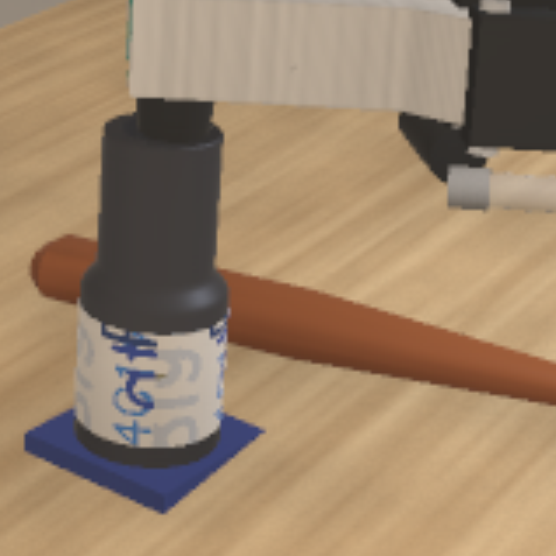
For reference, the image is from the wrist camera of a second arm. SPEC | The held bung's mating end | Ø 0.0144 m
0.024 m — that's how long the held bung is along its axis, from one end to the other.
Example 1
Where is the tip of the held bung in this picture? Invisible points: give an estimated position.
[173, 126]

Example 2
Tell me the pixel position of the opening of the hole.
[163, 129]

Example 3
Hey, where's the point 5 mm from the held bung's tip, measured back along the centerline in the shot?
[175, 100]

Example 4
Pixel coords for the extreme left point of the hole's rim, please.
[120, 126]

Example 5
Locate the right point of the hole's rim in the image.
[205, 131]

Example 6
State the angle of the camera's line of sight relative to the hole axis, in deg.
72°

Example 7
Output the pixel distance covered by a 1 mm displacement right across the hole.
5.7

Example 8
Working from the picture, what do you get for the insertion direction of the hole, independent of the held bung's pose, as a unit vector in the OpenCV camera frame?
[-0.04, 0.97, 0.22]

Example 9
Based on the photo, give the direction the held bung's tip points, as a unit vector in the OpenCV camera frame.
[-0.04, 0.93, 0.36]

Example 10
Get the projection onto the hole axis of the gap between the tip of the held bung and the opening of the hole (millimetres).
1.1 mm

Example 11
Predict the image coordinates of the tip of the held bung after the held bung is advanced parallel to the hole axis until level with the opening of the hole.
[173, 132]

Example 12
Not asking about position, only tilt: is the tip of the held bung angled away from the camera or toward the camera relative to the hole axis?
away

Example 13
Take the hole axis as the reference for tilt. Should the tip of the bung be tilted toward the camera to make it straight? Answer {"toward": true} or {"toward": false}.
{"toward": true}

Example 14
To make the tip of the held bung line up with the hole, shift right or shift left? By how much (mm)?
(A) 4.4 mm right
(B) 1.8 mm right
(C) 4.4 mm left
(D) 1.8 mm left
D
